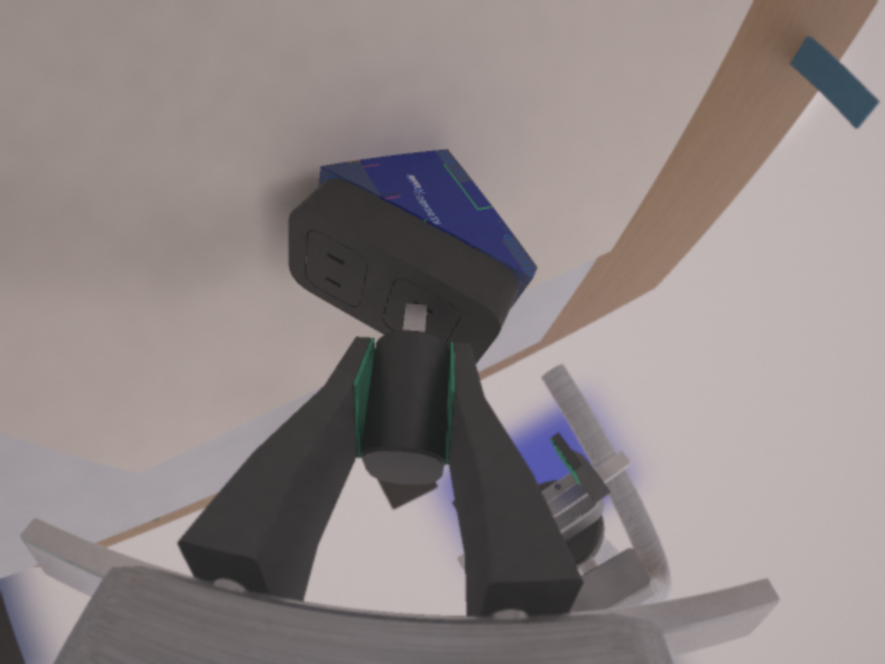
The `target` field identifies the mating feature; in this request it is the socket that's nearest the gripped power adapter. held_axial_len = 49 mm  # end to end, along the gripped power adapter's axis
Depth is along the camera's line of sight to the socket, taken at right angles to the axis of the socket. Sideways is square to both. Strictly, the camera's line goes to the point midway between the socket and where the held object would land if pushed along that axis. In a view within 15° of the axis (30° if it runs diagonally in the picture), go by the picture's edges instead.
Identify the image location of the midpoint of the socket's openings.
(418, 318)

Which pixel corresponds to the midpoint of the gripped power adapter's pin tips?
(416, 317)

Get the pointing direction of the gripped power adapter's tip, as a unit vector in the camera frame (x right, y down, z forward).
[0.04, -0.82, 0.57]

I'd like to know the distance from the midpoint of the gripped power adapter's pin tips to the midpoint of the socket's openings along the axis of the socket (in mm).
3.7 mm

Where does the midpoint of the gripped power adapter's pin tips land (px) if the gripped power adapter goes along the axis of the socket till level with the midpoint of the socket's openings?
(421, 309)

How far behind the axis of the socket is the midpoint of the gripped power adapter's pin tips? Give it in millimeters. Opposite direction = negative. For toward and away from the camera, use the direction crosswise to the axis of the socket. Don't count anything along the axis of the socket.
-5.1

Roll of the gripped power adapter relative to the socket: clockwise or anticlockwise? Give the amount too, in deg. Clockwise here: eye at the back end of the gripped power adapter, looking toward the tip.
Anticlockwise, 14.0 degrees

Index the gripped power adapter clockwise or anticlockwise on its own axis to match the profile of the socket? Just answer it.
Clockwise

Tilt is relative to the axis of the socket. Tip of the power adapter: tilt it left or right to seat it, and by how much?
Right by 21.1°

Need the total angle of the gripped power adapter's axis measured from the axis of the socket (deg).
21.7 degrees
